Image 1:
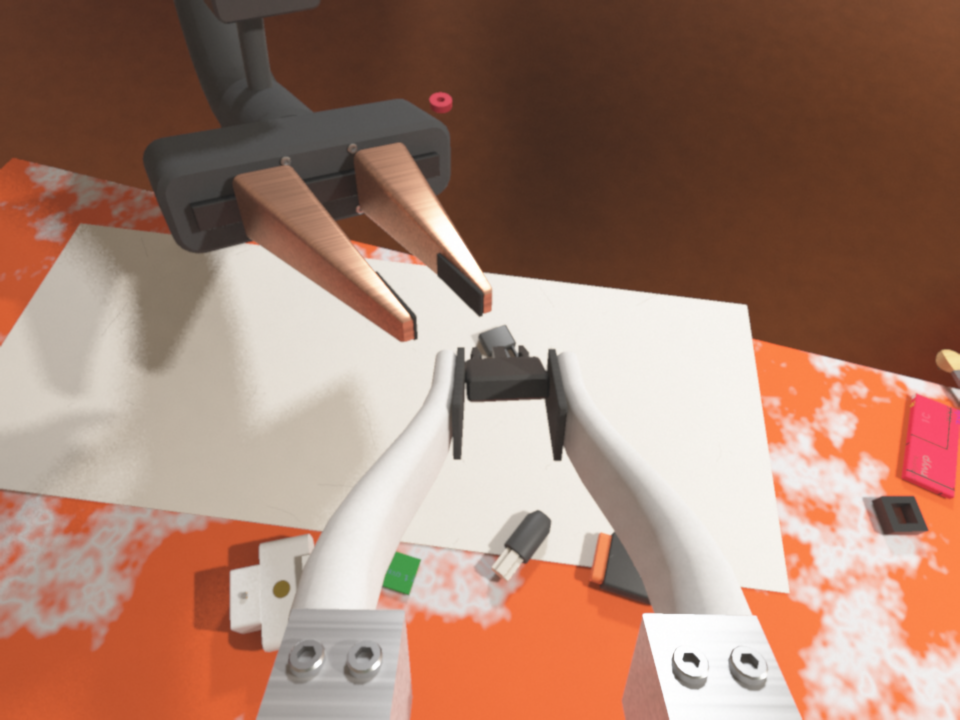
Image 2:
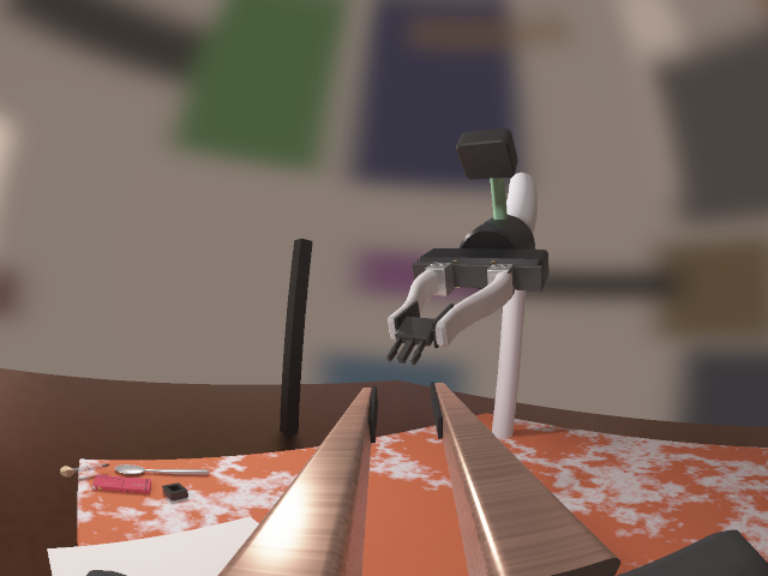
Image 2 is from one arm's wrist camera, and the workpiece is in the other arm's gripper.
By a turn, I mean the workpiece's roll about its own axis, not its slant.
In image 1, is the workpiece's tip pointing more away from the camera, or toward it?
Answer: Away
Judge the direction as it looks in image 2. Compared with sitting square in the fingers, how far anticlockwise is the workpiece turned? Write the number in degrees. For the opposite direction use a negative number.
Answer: -2.3
